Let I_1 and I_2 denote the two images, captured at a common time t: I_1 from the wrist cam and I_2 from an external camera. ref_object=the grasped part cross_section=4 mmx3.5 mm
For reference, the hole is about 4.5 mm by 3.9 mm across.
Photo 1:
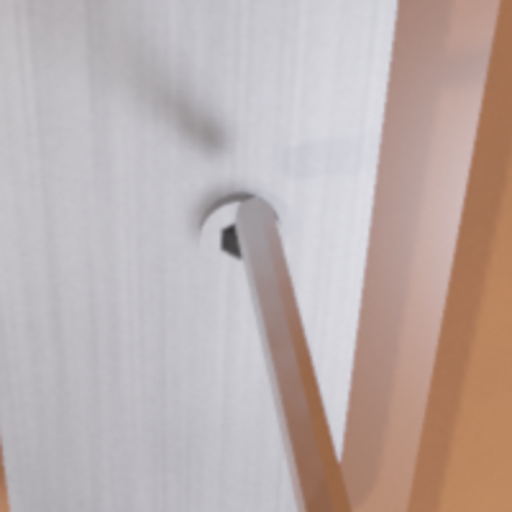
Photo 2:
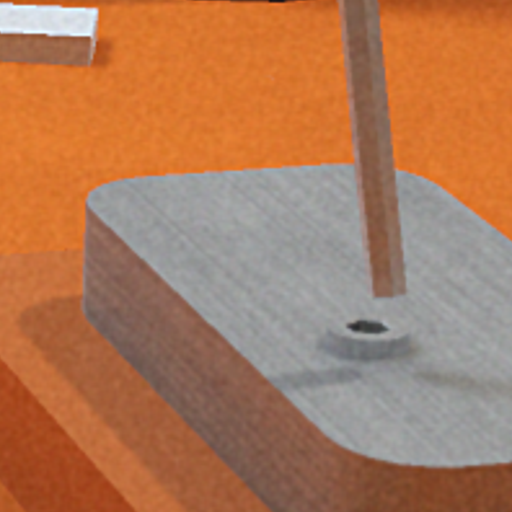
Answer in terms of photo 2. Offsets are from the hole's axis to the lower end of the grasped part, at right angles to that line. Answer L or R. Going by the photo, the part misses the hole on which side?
R
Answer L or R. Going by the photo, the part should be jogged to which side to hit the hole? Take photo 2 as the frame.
L
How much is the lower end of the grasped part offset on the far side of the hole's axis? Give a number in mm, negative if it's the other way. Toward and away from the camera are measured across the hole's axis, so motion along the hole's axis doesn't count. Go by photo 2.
-5.6
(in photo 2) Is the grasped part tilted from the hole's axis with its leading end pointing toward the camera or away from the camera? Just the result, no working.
toward
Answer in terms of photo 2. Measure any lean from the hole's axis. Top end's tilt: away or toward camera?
away
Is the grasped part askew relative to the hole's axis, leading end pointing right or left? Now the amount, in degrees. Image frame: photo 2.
right, 9°
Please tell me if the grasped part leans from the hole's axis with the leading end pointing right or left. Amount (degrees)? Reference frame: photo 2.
right, 9°
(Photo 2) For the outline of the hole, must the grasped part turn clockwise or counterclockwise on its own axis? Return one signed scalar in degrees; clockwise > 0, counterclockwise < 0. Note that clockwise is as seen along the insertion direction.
-5
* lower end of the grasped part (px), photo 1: (253, 211)
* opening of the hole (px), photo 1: (240, 239)
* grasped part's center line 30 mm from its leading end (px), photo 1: (307, 442)
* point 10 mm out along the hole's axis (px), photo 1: (246, 289)
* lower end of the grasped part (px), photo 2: (387, 295)
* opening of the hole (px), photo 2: (368, 326)
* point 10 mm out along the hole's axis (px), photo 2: (373, 232)
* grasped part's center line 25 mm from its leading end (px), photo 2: (362, 49)
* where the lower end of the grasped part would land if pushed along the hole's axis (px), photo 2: (384, 346)
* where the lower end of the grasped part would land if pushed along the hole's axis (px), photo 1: (249, 187)
